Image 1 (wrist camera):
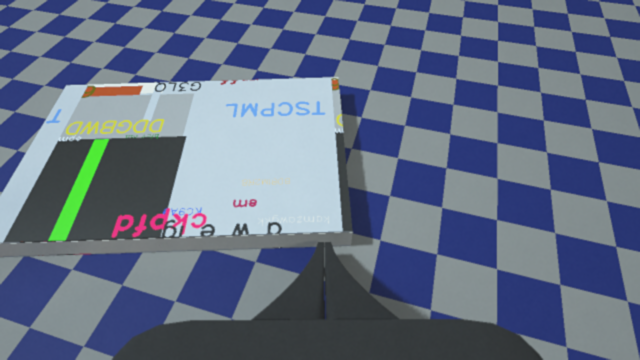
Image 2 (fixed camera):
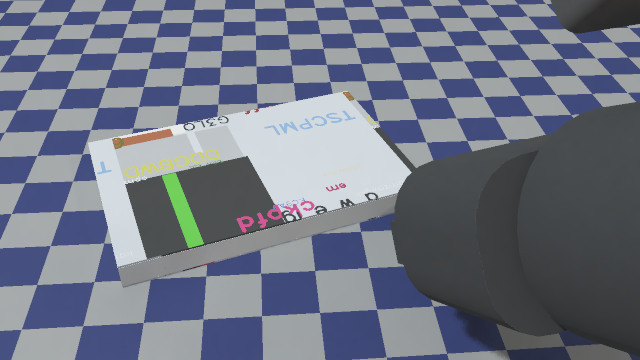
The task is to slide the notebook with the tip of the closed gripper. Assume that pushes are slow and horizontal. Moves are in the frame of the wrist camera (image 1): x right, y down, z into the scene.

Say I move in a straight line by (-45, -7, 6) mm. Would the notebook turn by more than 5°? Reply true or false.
false
